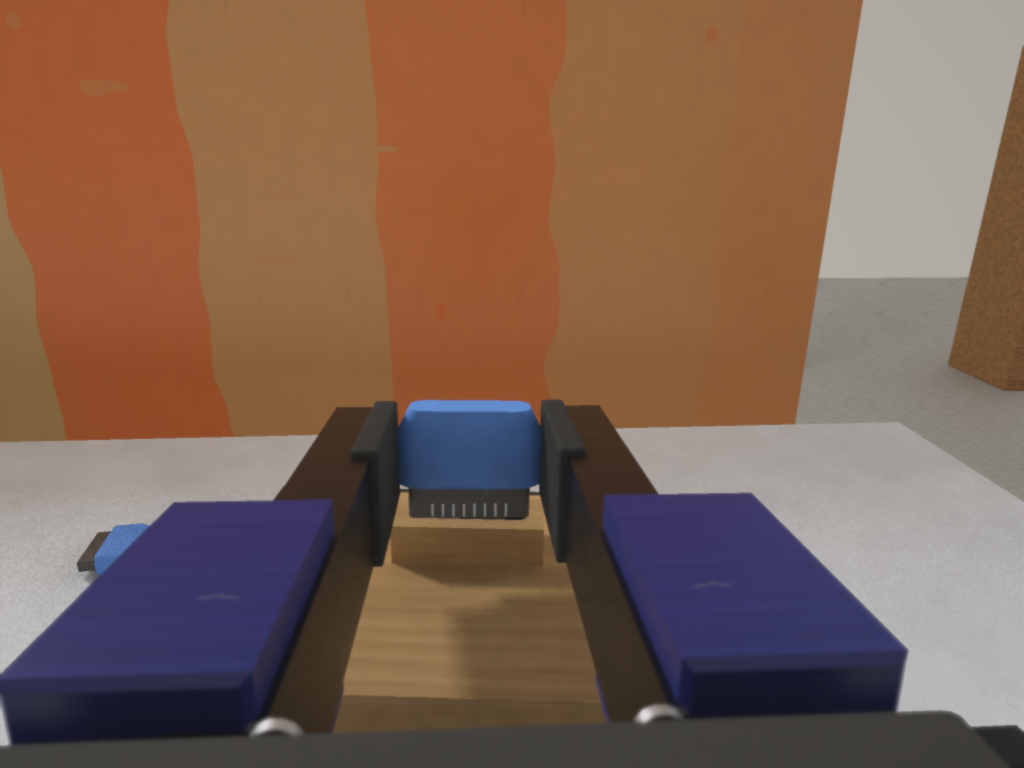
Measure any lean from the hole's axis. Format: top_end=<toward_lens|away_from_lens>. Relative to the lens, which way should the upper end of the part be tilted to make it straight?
top_end=toward_lens

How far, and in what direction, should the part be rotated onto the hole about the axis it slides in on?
5 degrees clockwise

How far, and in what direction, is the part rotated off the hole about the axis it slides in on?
5 degrees counterclockwise

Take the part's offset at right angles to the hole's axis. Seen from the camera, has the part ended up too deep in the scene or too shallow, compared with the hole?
Too shallow
